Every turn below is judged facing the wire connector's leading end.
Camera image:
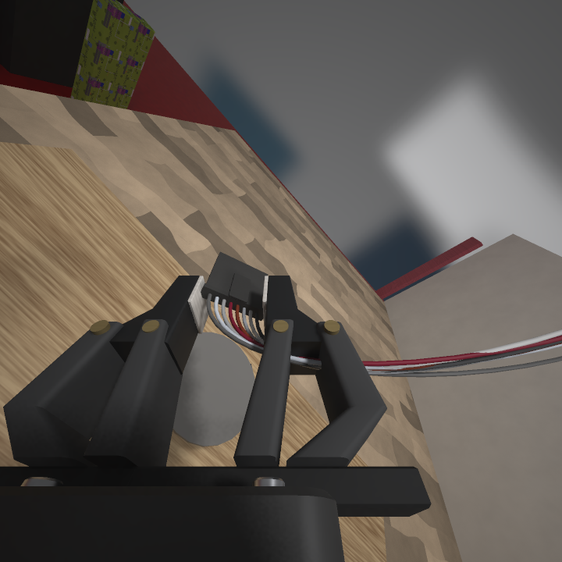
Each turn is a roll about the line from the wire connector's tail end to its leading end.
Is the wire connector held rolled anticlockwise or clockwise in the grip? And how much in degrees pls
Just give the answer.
31° anticlockwise
